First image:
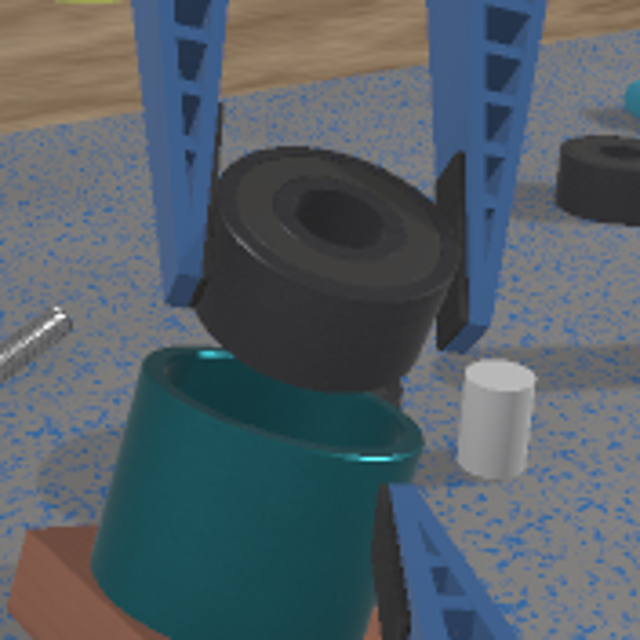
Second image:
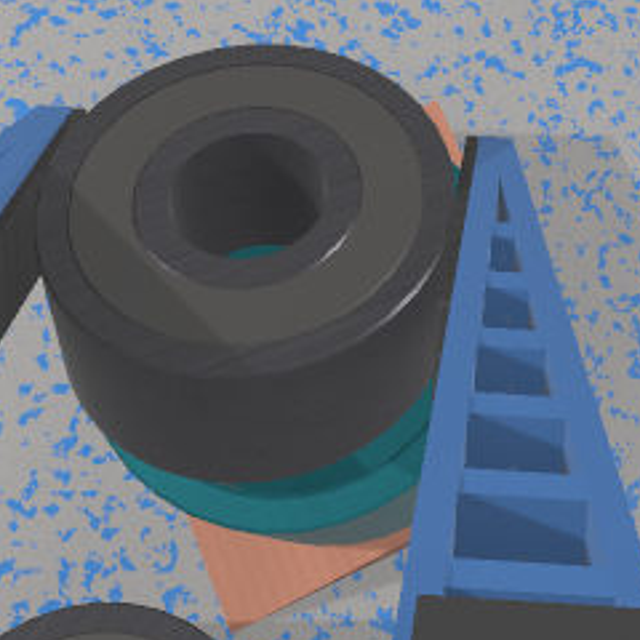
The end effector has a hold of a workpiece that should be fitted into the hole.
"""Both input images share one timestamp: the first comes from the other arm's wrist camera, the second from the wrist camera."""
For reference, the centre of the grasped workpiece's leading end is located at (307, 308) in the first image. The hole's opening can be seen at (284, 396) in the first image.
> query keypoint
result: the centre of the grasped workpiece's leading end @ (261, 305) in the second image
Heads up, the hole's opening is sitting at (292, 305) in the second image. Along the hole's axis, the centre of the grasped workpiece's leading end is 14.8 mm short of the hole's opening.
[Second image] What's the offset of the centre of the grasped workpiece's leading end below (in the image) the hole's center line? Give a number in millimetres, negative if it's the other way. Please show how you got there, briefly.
Leading end at (261, 305), hole at (292, 305)
Gap along the axis ≈ 14.8 mm
Pushed straight in, it lands at (287, 327)
Its miss has a component of 22.7 px toward the bottom of the picture
Scale that way ≈ 9.04 px/mm
Offset = 22.7 / 9.04 = 2.5 mm
So: 2.5

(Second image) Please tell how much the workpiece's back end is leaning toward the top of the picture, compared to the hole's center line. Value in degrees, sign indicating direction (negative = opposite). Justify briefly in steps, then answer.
Leading end at (261, 305)
10 mm back along its center line: (254, 247)
If it were straight, that would be at (241, 287)
The difference has a component of 42.0 px toward the top of the picture
At about 10.15 px/mm, that's 42.0 / 10.15 = 4.1 mm
Its back end leans asin(4.1 / 10) = 24° that way, so its leading end points toward the bottom of the picture
So: 24

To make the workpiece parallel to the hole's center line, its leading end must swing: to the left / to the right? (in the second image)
right
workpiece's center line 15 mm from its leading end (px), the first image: (333, 236)
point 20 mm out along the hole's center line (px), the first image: (317, 282)
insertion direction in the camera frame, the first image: [-0.27, 0.94, 0.19]
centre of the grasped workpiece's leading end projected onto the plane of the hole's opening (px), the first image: (283, 392)
